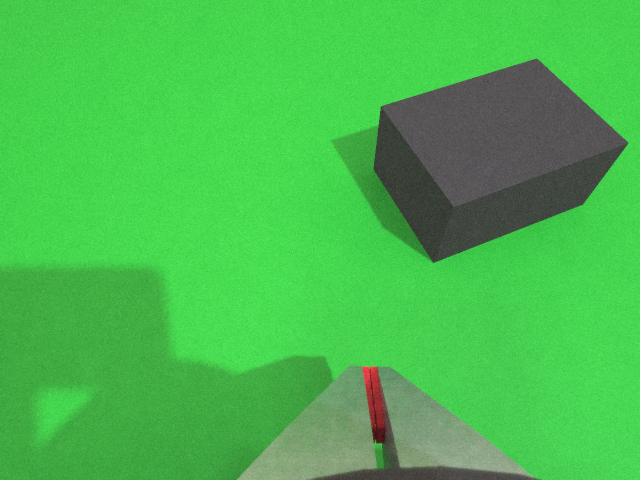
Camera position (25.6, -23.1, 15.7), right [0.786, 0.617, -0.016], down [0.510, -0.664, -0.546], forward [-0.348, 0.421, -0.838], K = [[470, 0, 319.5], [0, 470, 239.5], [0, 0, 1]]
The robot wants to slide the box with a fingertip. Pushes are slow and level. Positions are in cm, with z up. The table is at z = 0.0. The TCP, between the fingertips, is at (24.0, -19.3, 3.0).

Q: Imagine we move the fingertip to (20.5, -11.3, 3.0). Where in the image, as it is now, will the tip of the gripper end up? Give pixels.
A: (413, 145)

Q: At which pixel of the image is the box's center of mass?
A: (486, 157)

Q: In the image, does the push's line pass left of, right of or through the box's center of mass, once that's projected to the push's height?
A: Left of it

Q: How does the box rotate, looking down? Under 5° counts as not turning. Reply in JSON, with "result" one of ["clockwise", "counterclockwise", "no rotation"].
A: {"result": "clockwise"}

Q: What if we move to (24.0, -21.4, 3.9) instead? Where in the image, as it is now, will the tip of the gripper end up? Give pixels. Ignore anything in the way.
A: (322, 429)

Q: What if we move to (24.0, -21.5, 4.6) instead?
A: (316, 430)
